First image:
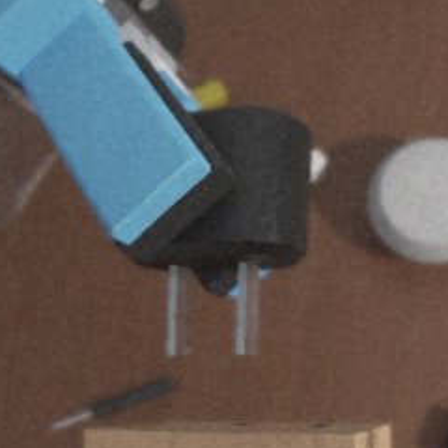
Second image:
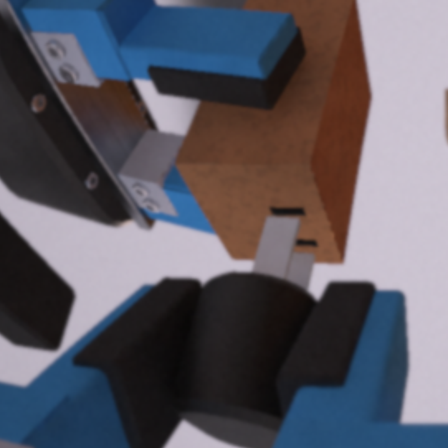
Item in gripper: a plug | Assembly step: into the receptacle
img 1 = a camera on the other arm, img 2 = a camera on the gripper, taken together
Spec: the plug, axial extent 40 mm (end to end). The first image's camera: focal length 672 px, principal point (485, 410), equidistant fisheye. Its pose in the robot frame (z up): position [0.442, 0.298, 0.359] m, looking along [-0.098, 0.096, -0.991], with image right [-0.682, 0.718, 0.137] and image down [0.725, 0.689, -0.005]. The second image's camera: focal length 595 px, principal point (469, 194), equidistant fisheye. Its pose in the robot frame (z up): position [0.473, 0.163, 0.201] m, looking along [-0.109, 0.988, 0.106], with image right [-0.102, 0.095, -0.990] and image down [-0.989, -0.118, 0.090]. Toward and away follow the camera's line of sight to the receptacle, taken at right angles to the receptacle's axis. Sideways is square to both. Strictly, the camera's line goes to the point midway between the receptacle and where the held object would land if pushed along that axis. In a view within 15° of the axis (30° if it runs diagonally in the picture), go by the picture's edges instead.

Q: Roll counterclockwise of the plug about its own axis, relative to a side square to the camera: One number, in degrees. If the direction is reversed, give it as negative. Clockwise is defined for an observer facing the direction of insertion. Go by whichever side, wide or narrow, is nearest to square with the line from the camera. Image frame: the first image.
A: -23
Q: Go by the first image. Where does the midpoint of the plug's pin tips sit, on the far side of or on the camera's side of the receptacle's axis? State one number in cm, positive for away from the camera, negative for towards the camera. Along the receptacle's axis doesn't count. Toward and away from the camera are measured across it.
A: 0.98
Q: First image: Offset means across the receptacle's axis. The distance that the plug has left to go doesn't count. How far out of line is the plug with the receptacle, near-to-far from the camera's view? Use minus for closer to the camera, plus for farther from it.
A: +9.8 mm
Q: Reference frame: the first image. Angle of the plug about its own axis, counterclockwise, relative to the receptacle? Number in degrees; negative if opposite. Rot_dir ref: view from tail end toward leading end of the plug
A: 0
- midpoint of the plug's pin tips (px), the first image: (212, 356)
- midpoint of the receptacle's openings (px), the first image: (280, 425)
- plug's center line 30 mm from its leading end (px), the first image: (220, 181)
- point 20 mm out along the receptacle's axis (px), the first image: (282, 296)
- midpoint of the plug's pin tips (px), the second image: (292, 236)
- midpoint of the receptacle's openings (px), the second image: (294, 227)
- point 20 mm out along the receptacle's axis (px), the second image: (278, 308)
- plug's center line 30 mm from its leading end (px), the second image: (258, 383)
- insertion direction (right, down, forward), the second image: [0.02, -0.80, 0.59]
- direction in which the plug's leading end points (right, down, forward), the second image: [0.06, -0.81, 0.59]
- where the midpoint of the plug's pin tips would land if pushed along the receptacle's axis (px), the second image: (302, 190)
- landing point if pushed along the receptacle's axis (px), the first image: (212, 422)
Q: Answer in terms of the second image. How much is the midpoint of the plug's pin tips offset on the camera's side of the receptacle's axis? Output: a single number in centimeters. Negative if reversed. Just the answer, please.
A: 1.49
